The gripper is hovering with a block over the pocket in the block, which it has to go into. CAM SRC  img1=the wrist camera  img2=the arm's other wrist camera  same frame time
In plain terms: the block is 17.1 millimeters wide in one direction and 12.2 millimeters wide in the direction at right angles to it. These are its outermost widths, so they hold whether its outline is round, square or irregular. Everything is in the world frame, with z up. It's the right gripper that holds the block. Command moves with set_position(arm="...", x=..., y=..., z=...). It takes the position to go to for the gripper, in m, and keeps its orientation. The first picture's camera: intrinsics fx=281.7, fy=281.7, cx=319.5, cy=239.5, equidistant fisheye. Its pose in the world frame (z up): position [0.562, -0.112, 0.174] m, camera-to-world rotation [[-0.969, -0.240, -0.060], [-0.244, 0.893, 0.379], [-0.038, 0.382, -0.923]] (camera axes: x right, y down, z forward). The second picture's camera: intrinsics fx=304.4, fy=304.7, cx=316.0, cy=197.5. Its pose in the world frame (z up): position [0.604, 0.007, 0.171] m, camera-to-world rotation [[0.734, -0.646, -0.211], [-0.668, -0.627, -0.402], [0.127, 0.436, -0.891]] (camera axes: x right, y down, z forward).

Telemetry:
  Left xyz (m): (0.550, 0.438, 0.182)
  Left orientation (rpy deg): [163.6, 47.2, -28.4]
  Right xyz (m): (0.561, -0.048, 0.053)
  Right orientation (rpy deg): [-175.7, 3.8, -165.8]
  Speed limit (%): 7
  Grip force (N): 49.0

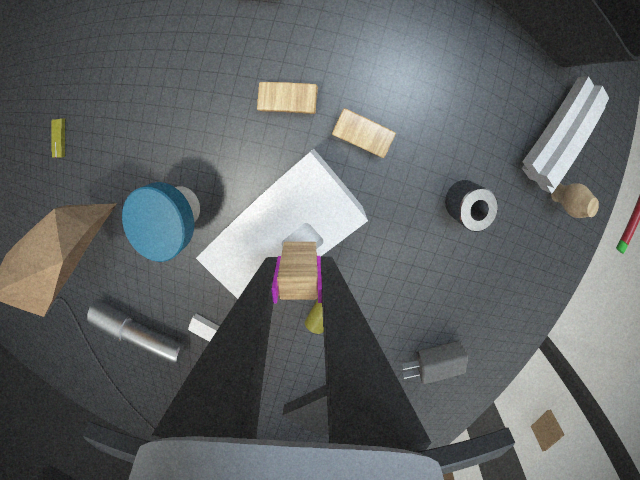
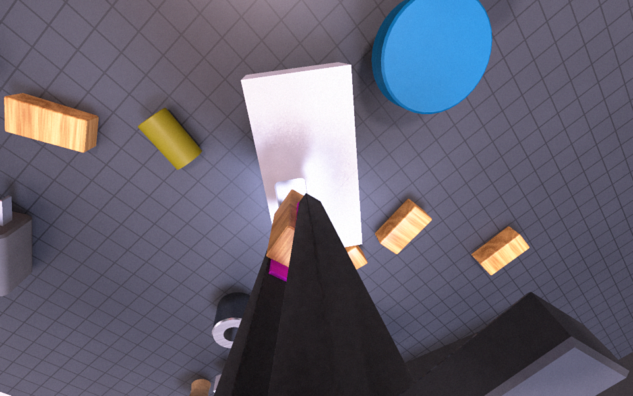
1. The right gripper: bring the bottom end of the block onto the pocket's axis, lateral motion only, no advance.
set_position(arm="right", x=0.561, y=-0.048, z=0.053)

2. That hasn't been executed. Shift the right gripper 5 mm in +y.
set_position(arm="right", x=0.561, y=-0.043, z=0.053)
